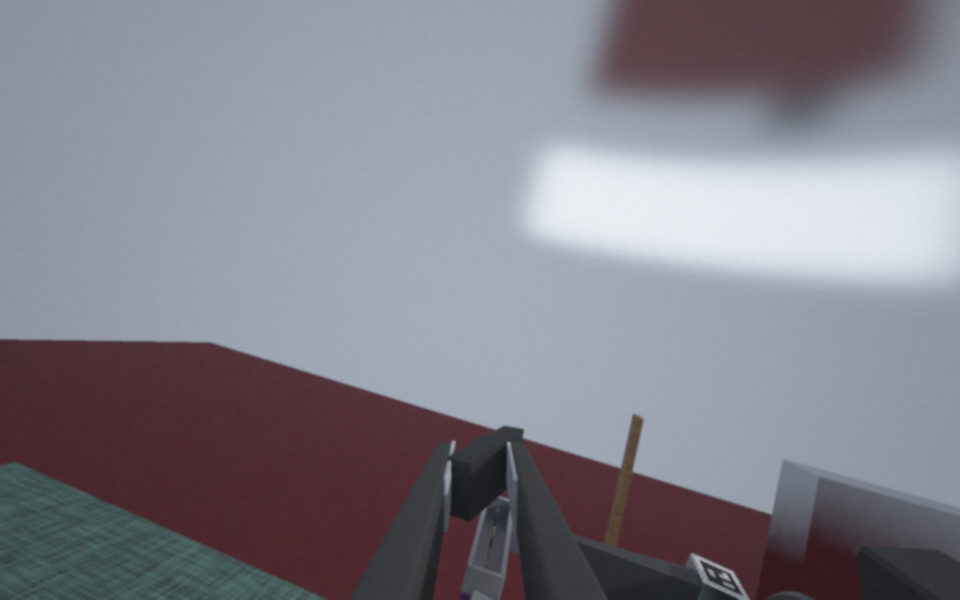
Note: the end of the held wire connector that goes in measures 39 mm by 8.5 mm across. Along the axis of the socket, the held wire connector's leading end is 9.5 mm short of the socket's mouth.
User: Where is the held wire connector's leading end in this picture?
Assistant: [489, 494]
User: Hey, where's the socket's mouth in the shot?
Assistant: [494, 528]
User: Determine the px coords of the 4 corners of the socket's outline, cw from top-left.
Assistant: [489, 495], [511, 502], [500, 574], [472, 564]
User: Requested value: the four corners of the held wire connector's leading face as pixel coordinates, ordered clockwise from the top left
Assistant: [447, 515], [503, 472], [522, 476], [470, 522]
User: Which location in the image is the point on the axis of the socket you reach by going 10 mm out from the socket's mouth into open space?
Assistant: [501, 502]
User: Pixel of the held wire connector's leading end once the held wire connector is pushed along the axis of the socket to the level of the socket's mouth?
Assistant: [482, 518]
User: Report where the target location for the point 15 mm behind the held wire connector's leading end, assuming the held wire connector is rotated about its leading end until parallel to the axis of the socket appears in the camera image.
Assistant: [498, 454]
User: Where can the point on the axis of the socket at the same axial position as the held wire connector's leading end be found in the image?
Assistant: [500, 503]
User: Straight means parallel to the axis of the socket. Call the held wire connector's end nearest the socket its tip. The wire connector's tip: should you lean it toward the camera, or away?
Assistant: away
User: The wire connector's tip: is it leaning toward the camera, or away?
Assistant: toward
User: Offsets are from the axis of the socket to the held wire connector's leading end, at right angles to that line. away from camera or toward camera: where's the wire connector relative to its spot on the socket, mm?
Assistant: away from camera, 3.5 mm
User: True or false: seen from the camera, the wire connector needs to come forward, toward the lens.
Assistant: True
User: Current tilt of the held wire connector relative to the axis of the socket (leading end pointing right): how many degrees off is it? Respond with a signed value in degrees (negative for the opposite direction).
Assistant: 13.5
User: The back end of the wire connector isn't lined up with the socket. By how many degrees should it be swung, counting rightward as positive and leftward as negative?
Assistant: +13.5°
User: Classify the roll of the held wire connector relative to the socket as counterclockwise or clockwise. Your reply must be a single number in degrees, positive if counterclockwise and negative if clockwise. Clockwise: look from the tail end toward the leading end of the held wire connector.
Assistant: -22.0
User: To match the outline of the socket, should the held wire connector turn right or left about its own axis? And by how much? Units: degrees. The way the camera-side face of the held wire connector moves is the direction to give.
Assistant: right, 22.0°
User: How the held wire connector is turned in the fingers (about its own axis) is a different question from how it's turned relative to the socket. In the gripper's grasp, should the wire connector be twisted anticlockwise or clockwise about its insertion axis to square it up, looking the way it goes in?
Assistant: Anticlockwise
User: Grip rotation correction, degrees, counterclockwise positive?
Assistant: +30.2°
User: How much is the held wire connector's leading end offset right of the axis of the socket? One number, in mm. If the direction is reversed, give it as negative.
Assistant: -4.9
